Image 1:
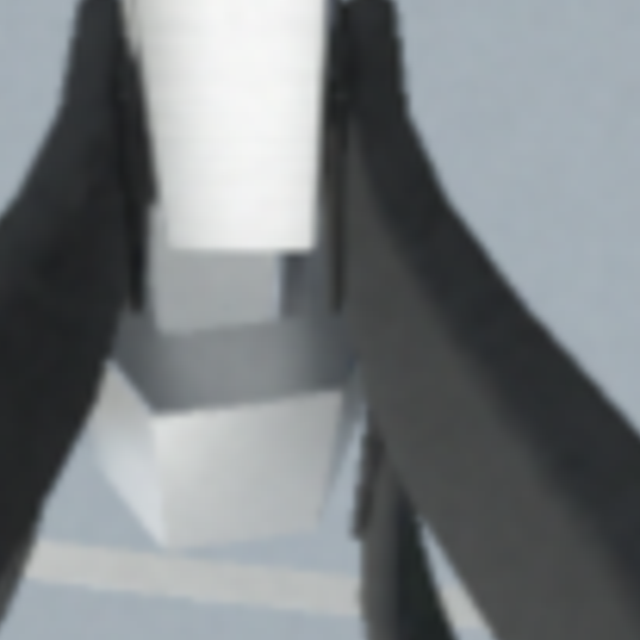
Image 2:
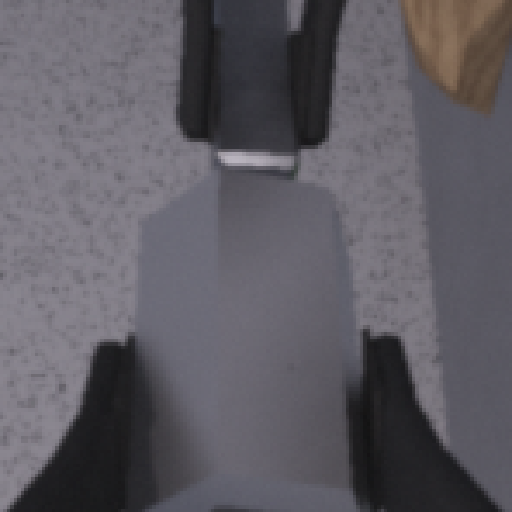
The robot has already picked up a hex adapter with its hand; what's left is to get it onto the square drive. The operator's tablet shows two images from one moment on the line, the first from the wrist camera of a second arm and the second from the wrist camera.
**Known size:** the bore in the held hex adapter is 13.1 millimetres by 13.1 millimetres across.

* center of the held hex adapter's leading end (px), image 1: [224, 252]
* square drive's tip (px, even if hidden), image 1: [240, 176]
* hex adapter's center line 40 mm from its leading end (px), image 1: [222, 392]
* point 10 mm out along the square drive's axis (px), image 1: [241, 218]
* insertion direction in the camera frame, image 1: [0.00, -0.38, -0.93]
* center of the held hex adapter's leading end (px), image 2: [248, 240]
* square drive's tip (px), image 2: [253, 188]
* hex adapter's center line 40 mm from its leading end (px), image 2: [251, 477]
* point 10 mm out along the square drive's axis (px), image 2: [255, 238]
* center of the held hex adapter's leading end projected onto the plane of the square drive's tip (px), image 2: [245, 177]
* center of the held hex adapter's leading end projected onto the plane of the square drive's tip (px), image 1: [220, 202]
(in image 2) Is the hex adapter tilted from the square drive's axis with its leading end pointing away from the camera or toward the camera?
away
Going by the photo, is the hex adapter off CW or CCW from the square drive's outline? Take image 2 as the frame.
It's off 9° CW.
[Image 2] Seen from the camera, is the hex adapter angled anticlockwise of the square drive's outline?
No
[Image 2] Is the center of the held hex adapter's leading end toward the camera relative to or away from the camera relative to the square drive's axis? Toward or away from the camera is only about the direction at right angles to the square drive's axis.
toward
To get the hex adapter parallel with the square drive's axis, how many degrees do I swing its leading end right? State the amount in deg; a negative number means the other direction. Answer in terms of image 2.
-1
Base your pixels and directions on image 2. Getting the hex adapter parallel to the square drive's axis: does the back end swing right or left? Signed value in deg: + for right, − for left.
1
